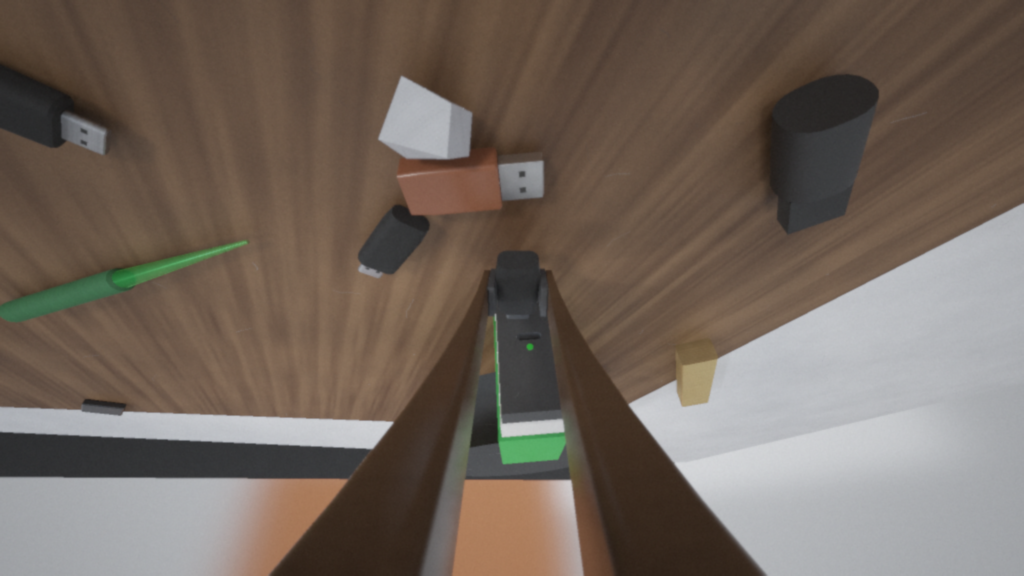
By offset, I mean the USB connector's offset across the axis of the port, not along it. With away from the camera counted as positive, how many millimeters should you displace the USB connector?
-7.4 mm
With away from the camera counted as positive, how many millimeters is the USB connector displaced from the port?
7.4 mm
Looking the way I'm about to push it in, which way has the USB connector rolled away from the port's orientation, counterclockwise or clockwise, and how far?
Clockwise, 4°.
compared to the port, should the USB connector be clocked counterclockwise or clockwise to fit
counterclockwise
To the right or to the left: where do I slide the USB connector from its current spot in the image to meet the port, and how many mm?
To the right, 4.2 mm
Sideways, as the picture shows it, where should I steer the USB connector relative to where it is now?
Further right
